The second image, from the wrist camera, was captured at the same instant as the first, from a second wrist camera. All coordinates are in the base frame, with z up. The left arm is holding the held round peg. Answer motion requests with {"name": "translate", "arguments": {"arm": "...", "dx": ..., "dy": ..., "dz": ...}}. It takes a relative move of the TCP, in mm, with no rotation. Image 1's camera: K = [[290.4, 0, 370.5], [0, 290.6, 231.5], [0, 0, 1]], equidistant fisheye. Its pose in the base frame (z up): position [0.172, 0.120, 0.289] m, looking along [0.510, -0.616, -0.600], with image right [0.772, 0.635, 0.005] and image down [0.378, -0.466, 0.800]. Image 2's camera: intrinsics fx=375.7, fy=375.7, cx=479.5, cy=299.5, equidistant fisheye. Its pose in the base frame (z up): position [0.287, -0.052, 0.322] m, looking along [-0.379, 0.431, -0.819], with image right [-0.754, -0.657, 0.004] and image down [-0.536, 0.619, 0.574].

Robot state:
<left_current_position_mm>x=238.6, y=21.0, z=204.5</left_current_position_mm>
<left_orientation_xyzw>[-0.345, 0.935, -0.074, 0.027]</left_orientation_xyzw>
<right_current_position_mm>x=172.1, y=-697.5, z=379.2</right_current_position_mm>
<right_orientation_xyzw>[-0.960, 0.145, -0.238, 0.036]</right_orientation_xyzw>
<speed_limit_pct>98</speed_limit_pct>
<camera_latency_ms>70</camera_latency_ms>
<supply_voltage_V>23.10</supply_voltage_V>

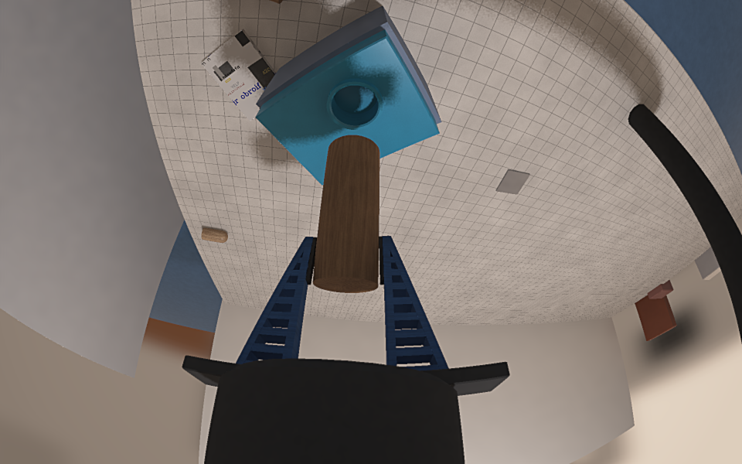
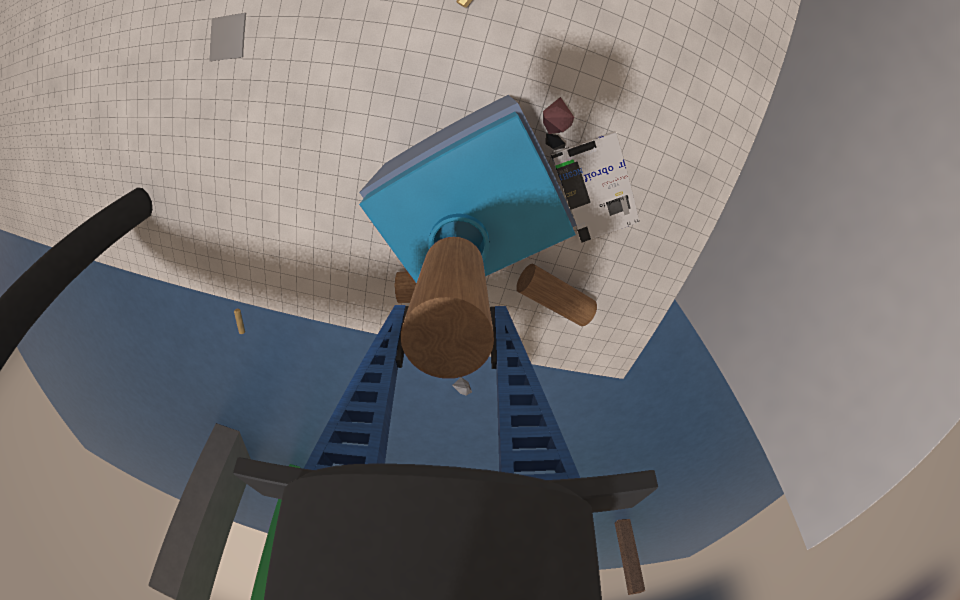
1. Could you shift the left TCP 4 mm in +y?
{"name": "translate", "arguments": {"arm": "left", "dx": 0.0, "dy": 4.0, "dz": 0.0}}
